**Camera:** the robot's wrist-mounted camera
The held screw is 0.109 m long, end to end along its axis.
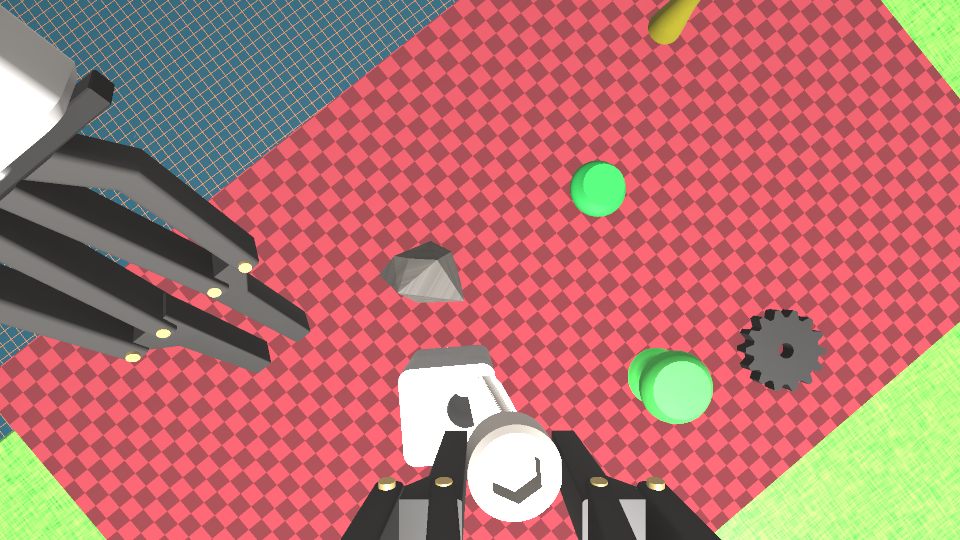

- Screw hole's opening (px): (465, 409)
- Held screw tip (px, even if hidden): (485, 392)
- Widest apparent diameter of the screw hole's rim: 37 px
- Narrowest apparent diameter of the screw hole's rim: 37 px
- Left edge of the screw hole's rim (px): (446, 410)
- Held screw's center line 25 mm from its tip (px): (490, 404)
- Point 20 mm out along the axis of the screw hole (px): (465, 420)
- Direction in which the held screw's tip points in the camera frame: [-0.08, 0.02, 1.00]
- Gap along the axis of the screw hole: 0.8 mm
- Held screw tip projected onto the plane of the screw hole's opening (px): (485, 392)
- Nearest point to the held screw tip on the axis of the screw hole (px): (465, 409)

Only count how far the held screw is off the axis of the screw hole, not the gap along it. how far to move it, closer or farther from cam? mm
farther, 8.6 mm
